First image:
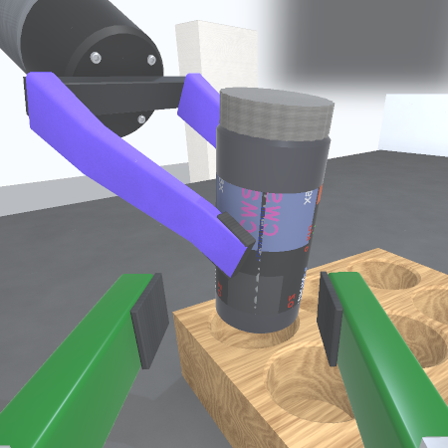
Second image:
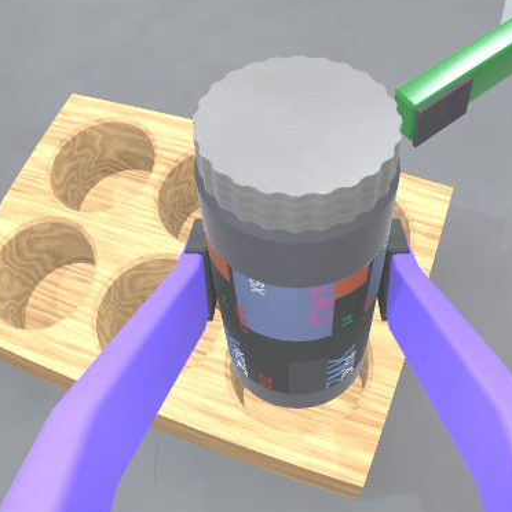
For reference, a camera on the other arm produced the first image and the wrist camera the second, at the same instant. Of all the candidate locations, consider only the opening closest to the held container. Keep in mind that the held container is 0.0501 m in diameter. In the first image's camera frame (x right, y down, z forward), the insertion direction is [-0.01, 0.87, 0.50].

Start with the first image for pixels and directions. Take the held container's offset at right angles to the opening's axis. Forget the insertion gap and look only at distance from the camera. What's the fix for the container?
Move it away from the camera.

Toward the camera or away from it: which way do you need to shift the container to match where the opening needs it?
Away

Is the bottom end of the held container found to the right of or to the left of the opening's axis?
right

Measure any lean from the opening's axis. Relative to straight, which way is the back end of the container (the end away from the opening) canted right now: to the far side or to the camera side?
Camera side

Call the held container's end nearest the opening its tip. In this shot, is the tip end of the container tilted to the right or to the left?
It's tilted to the left.

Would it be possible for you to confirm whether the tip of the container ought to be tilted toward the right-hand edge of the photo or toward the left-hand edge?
It ought to be tilted toward the right-hand edge.

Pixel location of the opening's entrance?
[253, 320]

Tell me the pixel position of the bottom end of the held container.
[257, 307]

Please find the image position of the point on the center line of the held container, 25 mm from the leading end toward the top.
[260, 273]

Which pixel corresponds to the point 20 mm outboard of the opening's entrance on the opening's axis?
[253, 292]

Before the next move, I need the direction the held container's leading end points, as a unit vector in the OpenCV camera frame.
[-0.10, 0.80, 0.59]

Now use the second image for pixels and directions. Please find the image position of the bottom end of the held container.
[297, 347]

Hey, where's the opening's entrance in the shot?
[298, 363]

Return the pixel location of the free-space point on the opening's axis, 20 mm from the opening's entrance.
[296, 346]

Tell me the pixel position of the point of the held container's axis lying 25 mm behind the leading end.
[297, 313]

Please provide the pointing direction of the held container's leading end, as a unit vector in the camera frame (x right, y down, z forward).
[0.00, 0.57, 0.82]

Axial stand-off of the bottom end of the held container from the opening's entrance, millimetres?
10.0 mm

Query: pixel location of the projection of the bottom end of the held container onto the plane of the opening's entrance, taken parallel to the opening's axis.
[298, 356]

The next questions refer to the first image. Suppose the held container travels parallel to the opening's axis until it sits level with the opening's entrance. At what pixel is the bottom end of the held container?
[257, 321]

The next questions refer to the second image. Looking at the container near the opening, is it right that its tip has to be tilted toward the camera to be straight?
No

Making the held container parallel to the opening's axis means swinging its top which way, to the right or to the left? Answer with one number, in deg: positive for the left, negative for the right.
4

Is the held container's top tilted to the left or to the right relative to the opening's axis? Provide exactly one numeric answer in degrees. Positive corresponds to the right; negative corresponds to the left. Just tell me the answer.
4
